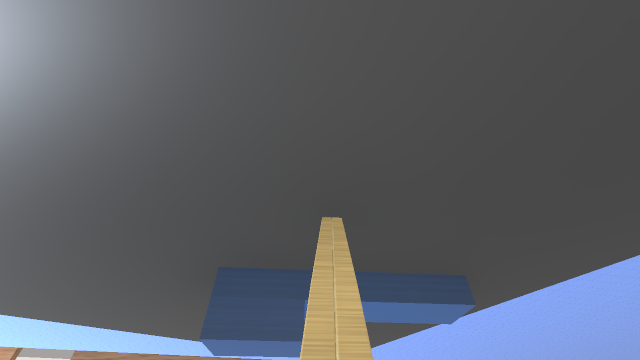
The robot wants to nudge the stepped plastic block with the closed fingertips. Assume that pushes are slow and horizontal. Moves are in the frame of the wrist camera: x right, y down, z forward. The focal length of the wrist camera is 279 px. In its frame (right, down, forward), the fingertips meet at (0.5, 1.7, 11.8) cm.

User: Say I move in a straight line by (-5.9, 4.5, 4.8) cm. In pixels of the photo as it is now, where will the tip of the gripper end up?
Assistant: (228, 285)

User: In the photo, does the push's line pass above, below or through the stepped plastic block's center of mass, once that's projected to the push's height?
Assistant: Above it

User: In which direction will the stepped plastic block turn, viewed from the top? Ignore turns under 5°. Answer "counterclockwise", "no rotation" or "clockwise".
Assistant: counterclockwise
